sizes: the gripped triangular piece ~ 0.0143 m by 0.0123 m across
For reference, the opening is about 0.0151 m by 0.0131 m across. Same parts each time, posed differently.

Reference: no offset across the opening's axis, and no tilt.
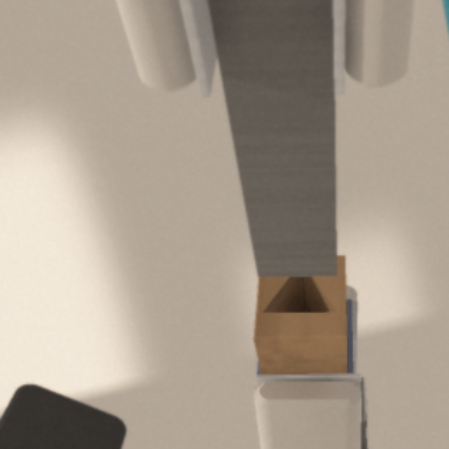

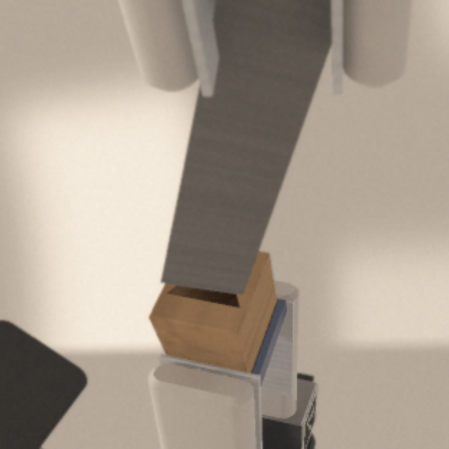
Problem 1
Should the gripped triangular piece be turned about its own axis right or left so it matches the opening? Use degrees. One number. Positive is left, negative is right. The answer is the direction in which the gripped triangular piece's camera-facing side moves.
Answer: +18.6
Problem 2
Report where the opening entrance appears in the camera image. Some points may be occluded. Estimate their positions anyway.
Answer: (210, 282)
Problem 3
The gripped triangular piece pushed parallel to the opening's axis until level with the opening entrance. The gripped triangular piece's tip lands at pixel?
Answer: (213, 304)

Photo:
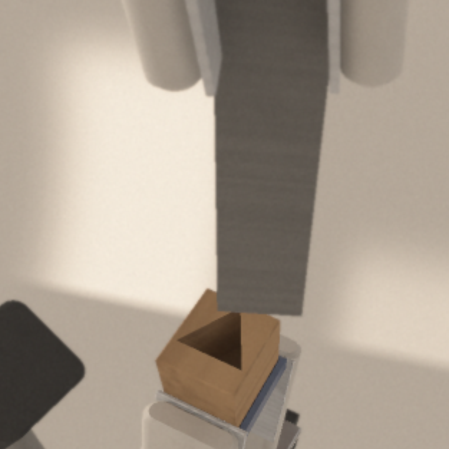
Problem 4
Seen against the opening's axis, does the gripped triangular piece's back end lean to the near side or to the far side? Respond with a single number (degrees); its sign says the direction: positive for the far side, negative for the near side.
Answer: +13.0
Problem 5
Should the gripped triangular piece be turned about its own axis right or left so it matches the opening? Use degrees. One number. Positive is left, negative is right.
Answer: +24.3
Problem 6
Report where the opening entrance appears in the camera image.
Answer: (219, 338)
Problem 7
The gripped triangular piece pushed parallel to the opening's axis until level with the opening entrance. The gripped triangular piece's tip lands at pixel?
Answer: (260, 357)

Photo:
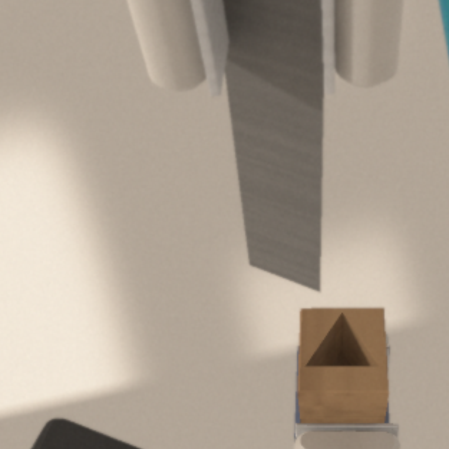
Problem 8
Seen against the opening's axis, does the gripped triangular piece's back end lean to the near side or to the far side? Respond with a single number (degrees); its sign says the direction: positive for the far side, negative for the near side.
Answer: +0.8
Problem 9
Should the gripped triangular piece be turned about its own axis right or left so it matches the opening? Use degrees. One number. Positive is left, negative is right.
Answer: -24.8
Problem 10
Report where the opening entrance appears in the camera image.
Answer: (342, 347)
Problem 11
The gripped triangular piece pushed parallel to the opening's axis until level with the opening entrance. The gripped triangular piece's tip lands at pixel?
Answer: (299, 322)

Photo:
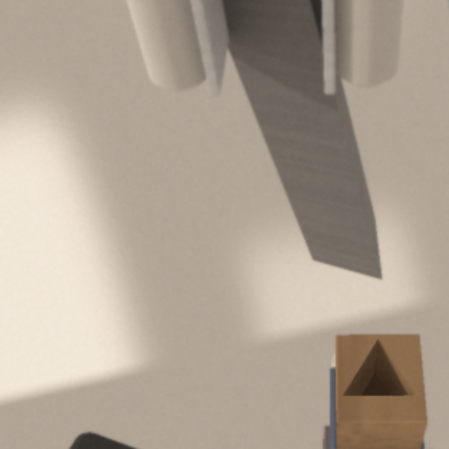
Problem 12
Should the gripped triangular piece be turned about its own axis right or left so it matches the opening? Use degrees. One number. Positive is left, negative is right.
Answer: -27.3
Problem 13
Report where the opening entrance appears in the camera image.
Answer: (379, 376)
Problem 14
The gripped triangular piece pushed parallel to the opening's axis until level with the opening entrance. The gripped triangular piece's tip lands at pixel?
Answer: (354, 322)

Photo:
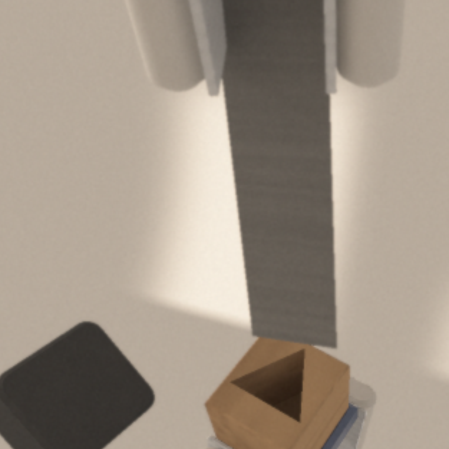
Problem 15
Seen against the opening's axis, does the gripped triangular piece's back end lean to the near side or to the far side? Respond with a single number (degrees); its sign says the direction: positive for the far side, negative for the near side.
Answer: +21.4
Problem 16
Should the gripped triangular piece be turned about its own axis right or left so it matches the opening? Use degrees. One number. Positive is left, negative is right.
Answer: +15.8
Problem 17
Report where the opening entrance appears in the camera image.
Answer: (278, 383)
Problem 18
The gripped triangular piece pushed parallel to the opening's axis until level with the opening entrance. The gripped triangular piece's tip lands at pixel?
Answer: (304, 368)

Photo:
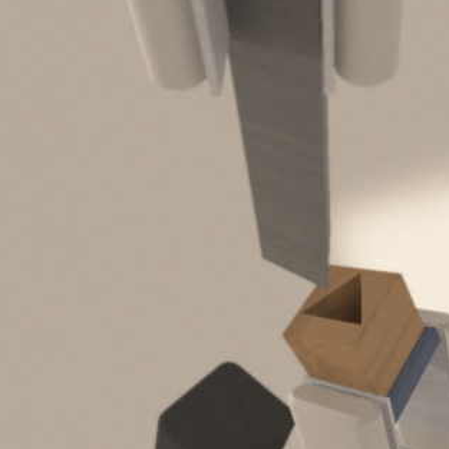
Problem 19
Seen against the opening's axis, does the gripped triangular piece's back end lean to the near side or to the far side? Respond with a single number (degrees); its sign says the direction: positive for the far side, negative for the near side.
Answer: -18.3
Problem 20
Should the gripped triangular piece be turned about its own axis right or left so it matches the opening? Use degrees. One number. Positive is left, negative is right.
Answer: -2.1
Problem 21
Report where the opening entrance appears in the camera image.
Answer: (340, 302)
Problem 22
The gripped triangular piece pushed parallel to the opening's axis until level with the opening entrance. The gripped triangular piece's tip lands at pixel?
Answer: (335, 310)

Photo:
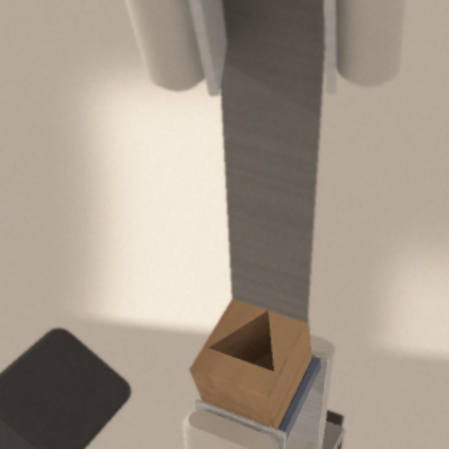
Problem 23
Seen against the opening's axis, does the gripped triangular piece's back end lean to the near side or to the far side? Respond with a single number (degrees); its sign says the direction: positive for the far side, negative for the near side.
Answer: +10.4
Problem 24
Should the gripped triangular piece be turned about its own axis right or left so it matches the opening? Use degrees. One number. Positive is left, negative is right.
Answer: +0.4
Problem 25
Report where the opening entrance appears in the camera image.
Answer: (250, 342)
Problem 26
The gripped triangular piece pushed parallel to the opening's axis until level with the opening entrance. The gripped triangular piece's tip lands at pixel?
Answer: (288, 358)
